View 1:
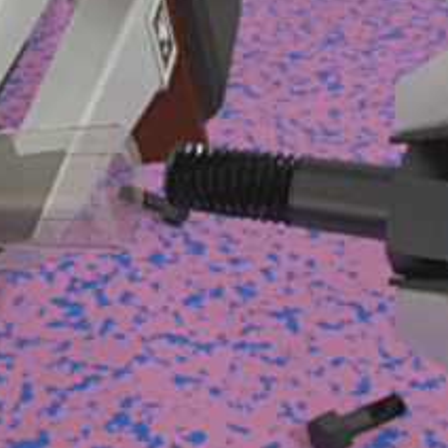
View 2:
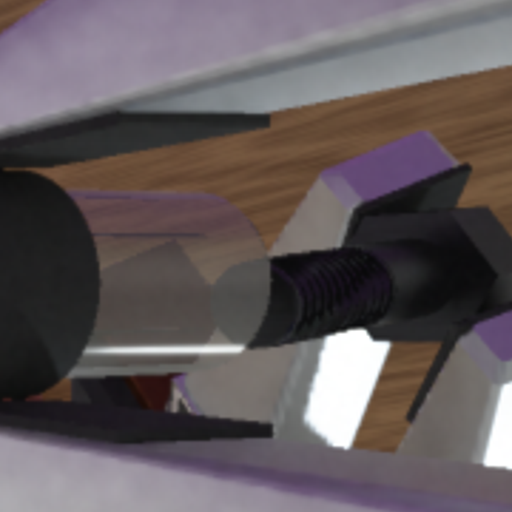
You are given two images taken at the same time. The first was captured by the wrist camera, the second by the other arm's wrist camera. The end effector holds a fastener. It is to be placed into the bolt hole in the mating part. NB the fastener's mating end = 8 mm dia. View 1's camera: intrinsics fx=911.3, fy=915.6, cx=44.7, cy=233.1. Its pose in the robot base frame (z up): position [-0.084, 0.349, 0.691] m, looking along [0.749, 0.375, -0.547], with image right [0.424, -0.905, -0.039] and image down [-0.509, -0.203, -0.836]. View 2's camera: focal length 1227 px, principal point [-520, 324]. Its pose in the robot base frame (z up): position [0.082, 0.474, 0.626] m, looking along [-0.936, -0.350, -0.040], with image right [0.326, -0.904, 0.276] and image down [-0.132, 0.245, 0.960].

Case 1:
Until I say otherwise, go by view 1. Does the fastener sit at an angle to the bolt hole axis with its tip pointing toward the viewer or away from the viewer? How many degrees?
away, 3°
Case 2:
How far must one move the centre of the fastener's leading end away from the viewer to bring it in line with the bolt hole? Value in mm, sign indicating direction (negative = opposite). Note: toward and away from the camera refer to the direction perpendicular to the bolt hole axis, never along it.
2
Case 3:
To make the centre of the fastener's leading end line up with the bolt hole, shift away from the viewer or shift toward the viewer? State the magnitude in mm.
away, 2 mm
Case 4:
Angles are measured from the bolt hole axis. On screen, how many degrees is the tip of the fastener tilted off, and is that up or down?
8°, up
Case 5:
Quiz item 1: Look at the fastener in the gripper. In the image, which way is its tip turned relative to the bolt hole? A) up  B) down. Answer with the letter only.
A
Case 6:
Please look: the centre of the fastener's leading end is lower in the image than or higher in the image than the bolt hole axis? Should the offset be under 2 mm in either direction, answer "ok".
ok
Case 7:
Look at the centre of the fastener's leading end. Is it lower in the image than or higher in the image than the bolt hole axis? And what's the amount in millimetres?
higher, 1 mm
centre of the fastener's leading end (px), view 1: [176, 175]
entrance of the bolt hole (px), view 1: [120, 186]
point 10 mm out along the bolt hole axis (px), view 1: [199, 185]
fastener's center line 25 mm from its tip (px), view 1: [403, 205]
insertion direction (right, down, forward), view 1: [-0.87, -0.01, 0.49]
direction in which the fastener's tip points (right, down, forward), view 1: [-0.84, -0.16, 0.52]
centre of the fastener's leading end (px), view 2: [251, 305]
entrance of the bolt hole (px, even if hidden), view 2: [189, 282]
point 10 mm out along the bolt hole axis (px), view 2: [276, 280]
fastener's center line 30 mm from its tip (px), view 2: [438, 273]
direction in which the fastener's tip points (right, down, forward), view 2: [-0.89, 0.11, -0.45]
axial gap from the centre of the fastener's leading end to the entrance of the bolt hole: 8 mm
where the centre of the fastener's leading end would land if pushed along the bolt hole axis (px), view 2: [182, 306]
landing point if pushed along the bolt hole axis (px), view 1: [113, 176]
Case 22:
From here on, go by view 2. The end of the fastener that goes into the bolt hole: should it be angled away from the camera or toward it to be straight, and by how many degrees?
Away from the camera, 7°
